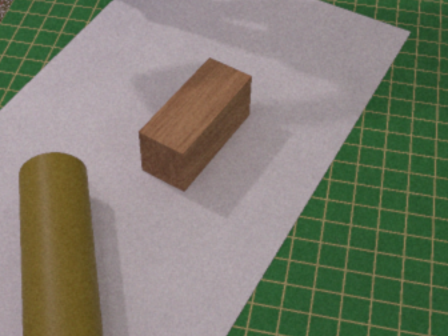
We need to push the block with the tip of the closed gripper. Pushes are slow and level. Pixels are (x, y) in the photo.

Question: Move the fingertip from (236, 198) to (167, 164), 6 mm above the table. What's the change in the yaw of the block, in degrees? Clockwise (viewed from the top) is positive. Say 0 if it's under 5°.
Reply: 33
